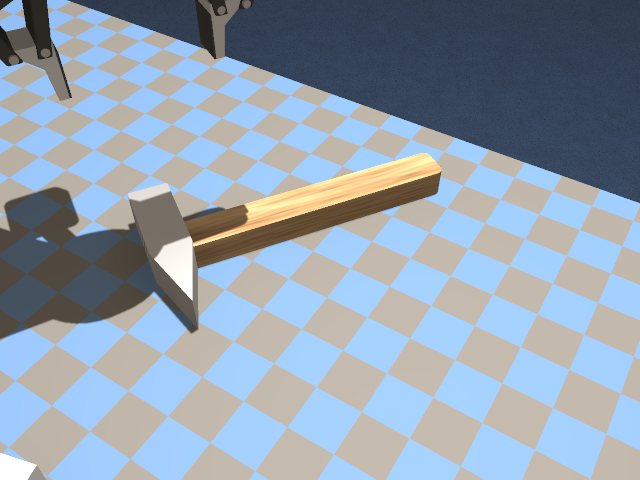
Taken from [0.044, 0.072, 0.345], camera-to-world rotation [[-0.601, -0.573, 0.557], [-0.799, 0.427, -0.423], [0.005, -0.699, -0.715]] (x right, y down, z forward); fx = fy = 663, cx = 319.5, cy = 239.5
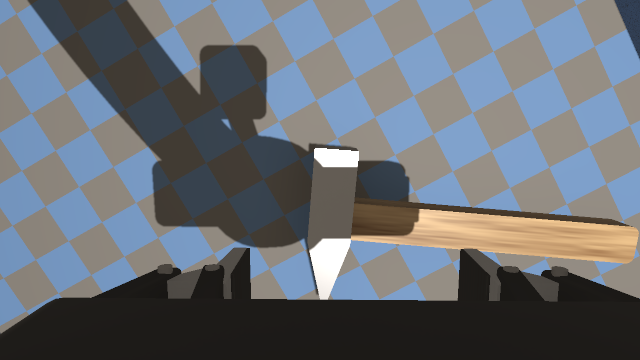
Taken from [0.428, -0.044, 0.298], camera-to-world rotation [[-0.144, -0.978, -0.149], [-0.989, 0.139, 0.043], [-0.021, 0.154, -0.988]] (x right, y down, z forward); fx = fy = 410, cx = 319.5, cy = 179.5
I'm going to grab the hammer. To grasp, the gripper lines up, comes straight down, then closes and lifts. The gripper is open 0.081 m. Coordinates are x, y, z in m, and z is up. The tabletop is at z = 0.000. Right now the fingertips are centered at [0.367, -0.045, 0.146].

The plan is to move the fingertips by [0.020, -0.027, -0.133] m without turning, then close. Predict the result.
A finger hits the hammer on the way in.
